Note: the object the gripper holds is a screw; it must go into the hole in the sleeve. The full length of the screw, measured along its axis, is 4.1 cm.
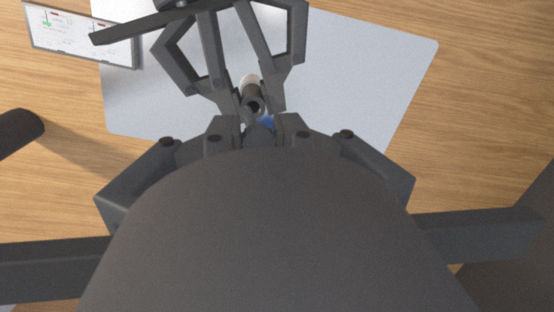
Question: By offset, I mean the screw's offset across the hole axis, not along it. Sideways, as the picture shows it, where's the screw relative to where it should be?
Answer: Too far left
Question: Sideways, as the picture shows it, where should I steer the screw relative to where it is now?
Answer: Further right
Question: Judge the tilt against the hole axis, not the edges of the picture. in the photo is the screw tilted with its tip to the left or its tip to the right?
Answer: left
